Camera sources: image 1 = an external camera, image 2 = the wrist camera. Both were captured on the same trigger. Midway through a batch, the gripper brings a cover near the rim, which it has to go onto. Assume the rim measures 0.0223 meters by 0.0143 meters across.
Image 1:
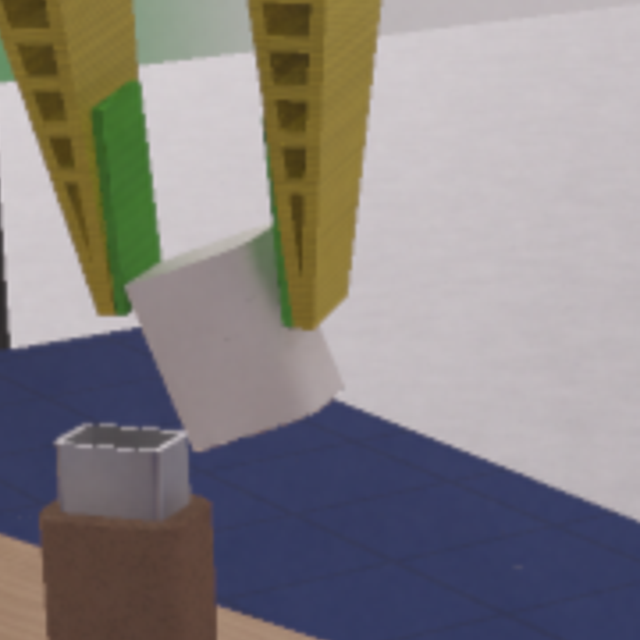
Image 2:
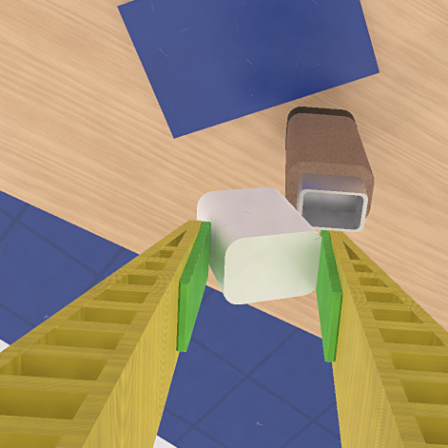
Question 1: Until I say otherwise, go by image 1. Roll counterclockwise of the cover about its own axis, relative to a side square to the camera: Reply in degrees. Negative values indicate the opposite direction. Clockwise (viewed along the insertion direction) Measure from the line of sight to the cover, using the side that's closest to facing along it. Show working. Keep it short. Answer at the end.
Across its leading end, its midline runs from (207, 439) to (333, 398)
Square to the camera, that would run from (200, 448) to (339, 390)
So it's rolled about 28° clockwise
Final answer: -28

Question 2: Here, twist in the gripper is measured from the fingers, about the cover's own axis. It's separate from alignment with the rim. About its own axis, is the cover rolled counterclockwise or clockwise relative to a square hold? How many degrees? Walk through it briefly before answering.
Across its leading end, its midline runs from (207, 439) to (333, 398)
Square in the fingers, that would run from (207, 439) to (333, 399)
So it's rolled about 1° counterclockwise
Final answer: 1 deg counterclockwise

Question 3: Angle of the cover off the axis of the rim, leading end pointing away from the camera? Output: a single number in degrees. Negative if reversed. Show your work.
If it were straight, the cover would be seen about 74° from end-on
It's seen about 81° from end-on
Its back end leans 81 - 74 = 7° away from the camera, so its leading end points toward the camera
Final answer: -7

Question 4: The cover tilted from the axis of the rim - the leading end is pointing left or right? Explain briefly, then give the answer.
Leading end at (269, 419)
30 mm back along its center line: (207, 269)
If it were straight, that would be at (263, 260)
The difference has a component of 56.4 px left
At about 5.48 px/mm, that's 56.4 / 5.48 = 10.3 mm
Its back end leans asin(10.3 / 30) = 20° that way, so its leading end points right
Final answer: Right

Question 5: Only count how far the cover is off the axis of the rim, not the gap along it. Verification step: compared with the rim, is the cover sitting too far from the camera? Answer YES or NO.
NO
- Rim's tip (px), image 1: (121, 437)
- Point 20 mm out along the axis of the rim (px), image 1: (115, 334)
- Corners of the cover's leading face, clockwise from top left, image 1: (185, 456), (228, 422), (353, 382), (313, 415)
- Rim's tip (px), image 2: (332, 211)
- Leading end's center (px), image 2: (239, 217)
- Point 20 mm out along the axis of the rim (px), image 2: (336, 241)
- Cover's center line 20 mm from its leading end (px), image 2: (259, 245)
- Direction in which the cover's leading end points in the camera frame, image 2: [-0.35, -0.33, 0.88]
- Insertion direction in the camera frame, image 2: [0.01, -0.38, 0.92]
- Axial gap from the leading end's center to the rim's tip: 5.3 mm
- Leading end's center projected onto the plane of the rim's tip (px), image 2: (240, 210)
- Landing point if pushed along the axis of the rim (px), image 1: (270, 446)

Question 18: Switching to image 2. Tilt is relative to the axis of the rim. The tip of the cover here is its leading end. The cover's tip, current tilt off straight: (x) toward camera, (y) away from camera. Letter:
y

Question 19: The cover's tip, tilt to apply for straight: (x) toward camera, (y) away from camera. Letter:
x
